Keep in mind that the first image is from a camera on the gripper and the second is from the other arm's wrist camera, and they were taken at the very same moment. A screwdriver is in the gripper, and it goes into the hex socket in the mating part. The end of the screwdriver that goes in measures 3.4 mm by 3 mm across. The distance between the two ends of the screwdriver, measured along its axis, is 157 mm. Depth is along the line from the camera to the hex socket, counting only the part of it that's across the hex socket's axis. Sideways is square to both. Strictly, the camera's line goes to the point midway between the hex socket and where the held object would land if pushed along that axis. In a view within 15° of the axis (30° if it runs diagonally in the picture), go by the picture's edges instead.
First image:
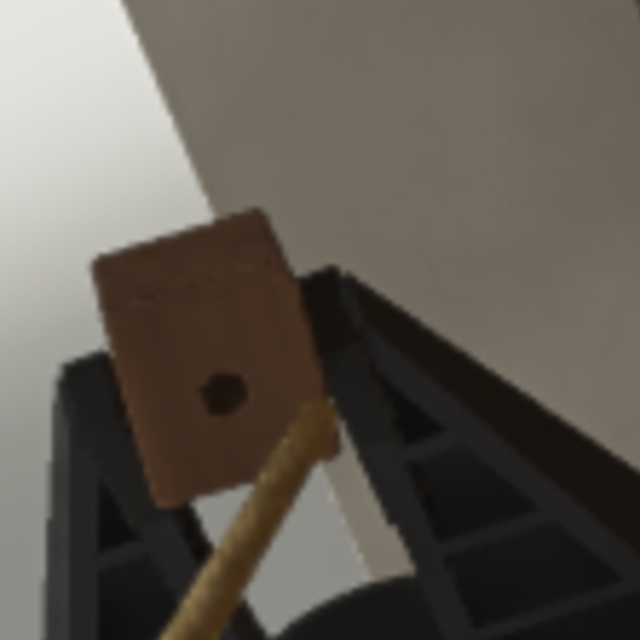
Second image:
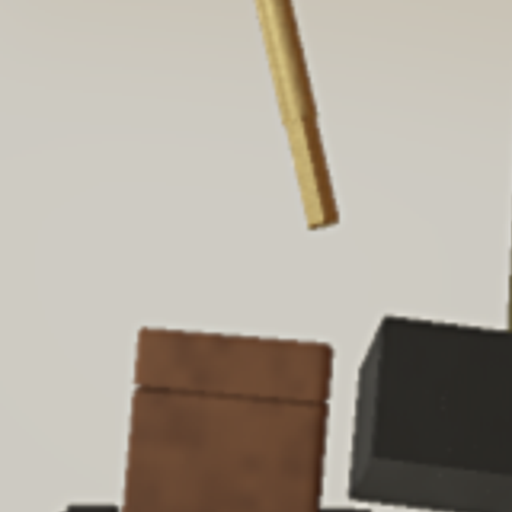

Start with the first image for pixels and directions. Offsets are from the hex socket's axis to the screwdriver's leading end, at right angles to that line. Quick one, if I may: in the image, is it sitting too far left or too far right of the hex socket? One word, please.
right

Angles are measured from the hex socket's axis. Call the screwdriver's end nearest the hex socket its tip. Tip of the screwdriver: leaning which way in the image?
Right

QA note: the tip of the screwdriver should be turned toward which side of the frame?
Left

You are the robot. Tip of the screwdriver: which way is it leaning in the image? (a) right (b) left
a
